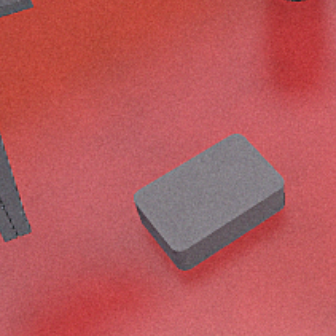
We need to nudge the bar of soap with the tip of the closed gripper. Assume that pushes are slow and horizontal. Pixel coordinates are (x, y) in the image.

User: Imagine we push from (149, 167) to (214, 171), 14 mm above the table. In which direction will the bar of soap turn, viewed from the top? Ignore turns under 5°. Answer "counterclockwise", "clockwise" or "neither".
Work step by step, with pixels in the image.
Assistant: In the image, it goes mostly right.
The center of mass is at (211, 200).
The push's line passes above the center of mass.
Pushing right, above the center of mass, turns it clockwise.
Answer: clockwise
